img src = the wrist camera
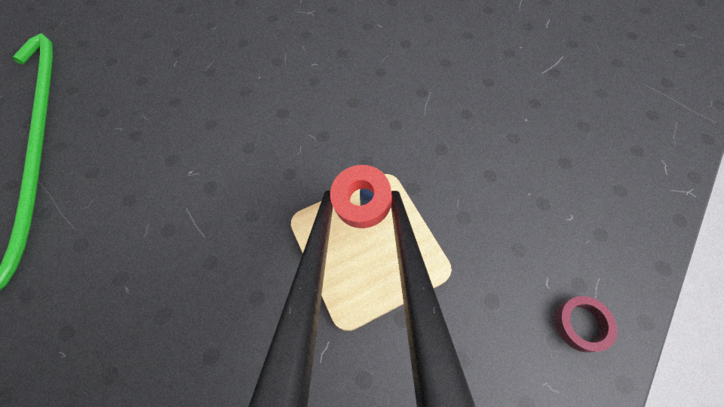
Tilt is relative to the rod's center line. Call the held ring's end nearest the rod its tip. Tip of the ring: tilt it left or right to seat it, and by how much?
Left by 5°
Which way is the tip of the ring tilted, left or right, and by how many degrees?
Right, 5 degrees
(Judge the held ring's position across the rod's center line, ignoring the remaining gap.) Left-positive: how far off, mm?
3 mm
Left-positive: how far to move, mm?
-3 mm
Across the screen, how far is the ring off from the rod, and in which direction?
3 mm to the left
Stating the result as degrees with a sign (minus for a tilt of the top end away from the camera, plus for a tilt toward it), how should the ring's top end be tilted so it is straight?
-5°
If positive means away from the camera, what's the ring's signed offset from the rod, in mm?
-9 mm
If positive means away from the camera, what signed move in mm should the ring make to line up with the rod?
+9 mm
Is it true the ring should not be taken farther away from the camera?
No
